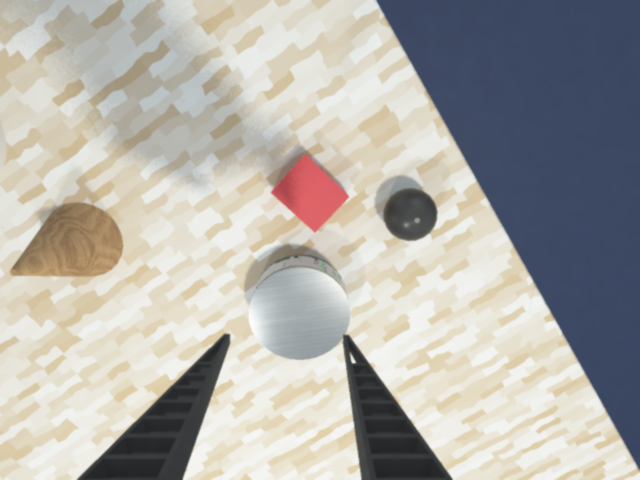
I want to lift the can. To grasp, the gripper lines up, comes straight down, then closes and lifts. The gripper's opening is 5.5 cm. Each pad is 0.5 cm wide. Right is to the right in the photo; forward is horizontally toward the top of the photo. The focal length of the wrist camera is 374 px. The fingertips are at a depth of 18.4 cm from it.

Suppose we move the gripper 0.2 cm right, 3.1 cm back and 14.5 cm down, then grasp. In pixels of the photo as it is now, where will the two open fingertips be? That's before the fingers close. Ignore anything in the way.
(268, 284) and (330, 285)

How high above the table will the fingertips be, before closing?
1.1 cm

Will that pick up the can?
No.
